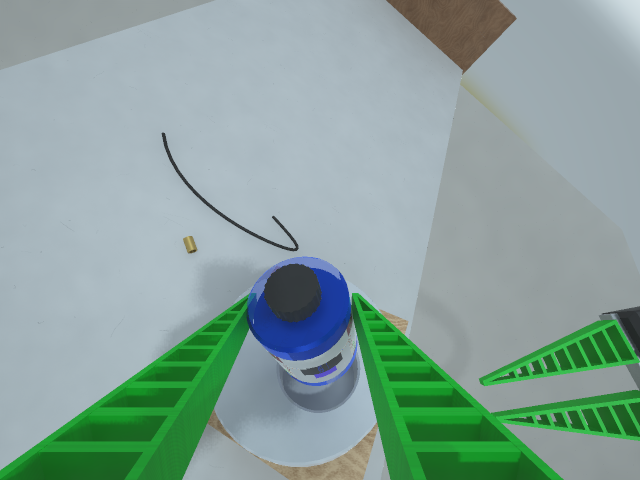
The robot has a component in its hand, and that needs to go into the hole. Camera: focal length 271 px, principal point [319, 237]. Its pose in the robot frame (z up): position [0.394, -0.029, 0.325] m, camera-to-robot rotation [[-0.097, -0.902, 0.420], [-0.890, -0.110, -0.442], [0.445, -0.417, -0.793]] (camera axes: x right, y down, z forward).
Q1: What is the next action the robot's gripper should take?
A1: Tilt the component's rear end 10 deg right, pivoting on its leading end. Then slide it straight in.
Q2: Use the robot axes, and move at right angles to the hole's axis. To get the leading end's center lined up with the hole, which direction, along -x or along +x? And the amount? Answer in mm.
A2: -x, 2 mm
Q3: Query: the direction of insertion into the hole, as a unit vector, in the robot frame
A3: [-0.29, -0.40, -0.87]
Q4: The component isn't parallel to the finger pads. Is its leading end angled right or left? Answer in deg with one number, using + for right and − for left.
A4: 10
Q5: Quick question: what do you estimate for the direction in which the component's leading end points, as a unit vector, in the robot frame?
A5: [-0.29, -0.55, -0.78]
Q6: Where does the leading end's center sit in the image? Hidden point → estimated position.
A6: [318, 343]
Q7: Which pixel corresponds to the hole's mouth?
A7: [318, 363]
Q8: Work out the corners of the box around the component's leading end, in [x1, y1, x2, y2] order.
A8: [282, 309, 354, 383]
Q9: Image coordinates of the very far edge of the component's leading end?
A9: [317, 309]
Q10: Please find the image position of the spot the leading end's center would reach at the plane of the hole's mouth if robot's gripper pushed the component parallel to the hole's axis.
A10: [318, 361]
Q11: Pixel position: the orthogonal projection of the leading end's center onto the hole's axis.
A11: [318, 345]
